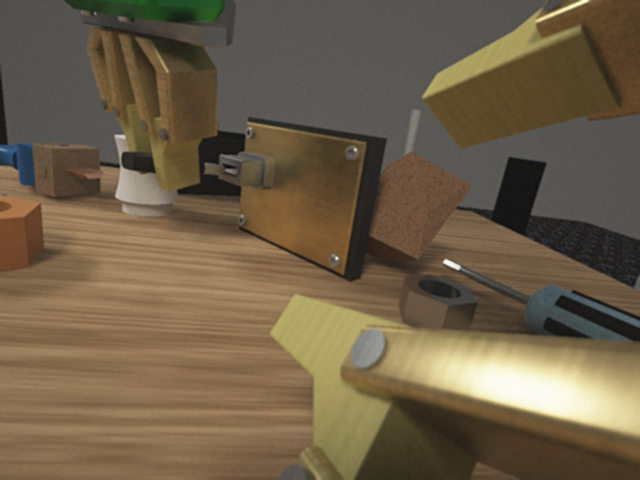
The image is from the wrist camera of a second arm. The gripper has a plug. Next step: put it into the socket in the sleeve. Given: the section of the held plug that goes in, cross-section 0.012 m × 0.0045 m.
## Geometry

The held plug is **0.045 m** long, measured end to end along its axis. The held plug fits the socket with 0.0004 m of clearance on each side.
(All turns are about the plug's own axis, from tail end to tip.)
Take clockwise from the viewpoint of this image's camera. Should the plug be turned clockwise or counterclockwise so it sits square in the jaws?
Clockwise
